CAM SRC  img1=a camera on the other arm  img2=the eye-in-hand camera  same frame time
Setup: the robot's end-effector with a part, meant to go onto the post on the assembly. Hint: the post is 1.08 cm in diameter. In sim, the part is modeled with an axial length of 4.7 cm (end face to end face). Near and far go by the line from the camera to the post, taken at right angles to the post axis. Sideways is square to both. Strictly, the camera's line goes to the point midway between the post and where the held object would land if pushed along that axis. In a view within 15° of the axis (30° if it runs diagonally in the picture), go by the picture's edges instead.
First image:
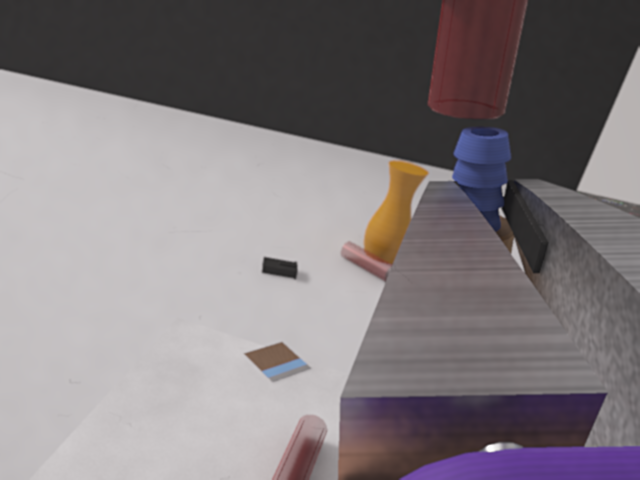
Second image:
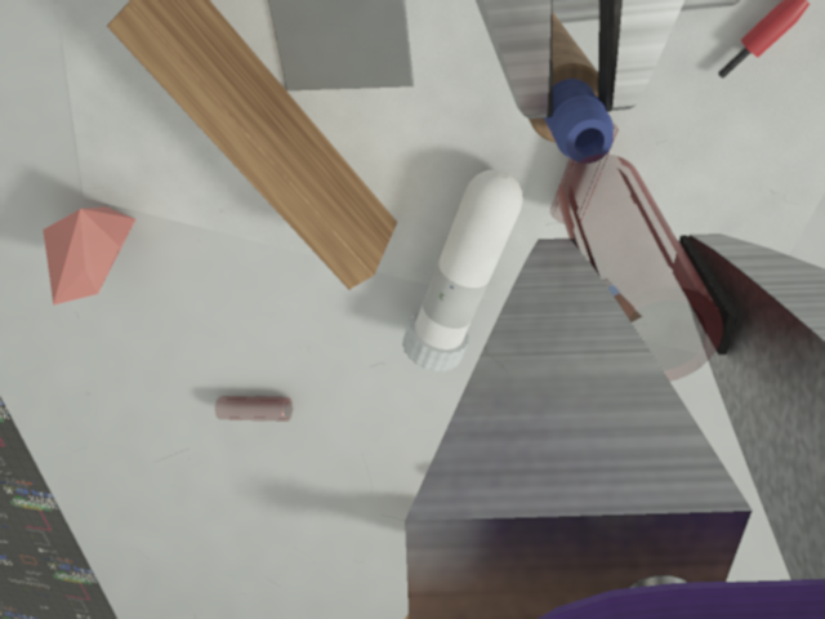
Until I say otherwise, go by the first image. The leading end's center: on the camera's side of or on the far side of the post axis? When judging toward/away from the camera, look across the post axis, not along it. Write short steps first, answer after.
The first image: leading end at [465, 108], post at [484, 132]
The second image: leading end at [599, 193], post at [589, 142]
Let g be the gap along the axis, d the offset away from the first image's camera, and s the offset to the right in the first image
s ≈ -4.2 mm
In the first image it looks 4.5 mm out along the axis: 0.96 g + 0.27 d = 4.5
In the second image it looks -2.9 mm across the axis (right is positive): -0.71 d - 0.7 s = -2.9
Solving: g = 2.4 mm, d = 8.2 mm
Answer: far side

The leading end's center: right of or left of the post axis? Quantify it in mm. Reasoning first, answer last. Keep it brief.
Leading end at [465, 108], post at [484, 132]
Gap along the axis ≈ 2.4 mm
Pushed straight on, it lands at [464, 120]
Its miss has a component of 21.7 px left
Scale that way ≈ 5.19 px/mm
Offset = 21.7 / 5.19 = 4.2 mm
Answer: 4.2 mm left

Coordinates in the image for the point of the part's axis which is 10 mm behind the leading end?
[474, 58]

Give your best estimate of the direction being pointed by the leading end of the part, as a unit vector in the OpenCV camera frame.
[-0.05, 0.88, 0.48]

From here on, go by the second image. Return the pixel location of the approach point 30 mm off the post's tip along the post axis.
[634, 220]

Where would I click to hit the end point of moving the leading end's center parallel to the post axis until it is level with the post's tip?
[596, 187]

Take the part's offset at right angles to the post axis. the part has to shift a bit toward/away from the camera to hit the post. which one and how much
toward, 8.8 mm

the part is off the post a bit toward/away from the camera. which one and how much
away, 8.8 mm
